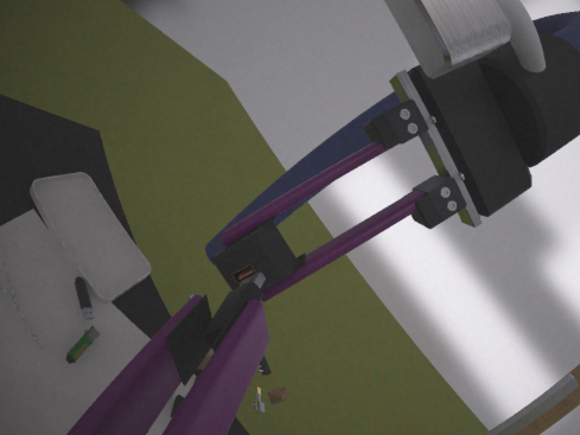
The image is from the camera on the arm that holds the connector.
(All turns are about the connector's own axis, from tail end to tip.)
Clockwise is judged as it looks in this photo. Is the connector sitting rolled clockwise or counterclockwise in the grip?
counterclockwise
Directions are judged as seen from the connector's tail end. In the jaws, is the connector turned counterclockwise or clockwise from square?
counterclockwise
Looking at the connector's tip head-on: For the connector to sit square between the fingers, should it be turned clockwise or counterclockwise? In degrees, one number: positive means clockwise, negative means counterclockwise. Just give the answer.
-29
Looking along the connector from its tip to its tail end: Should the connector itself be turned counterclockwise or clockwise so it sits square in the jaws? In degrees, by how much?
counterclockwise, 29°
